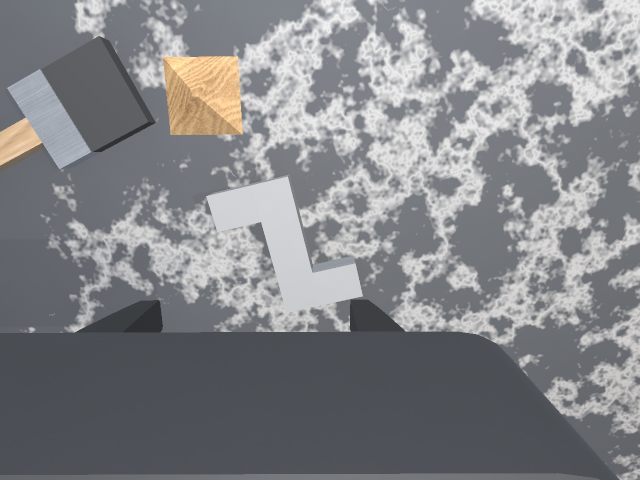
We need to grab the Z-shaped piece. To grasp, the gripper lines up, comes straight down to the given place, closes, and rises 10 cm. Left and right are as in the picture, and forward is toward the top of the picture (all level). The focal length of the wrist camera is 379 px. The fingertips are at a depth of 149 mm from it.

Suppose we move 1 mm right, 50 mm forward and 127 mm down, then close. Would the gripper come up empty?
Yes

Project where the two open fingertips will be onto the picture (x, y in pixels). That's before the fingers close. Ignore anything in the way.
(230, 166) and (338, 166)

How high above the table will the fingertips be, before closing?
12 mm
